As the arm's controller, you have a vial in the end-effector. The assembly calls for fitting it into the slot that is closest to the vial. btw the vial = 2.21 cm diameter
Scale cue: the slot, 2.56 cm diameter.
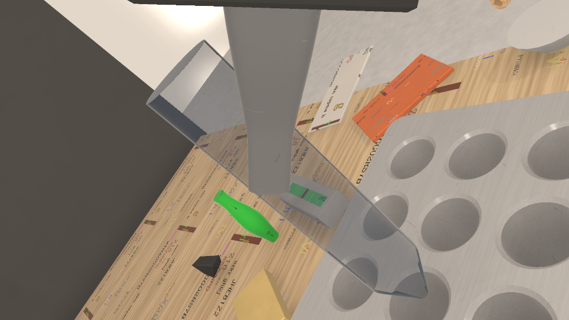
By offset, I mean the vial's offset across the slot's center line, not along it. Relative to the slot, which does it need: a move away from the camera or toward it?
away
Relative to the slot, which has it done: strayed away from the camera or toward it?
toward
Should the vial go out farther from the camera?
Yes
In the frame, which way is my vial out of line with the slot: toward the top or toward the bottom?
top
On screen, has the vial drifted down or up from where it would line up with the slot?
Up
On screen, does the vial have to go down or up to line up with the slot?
Down
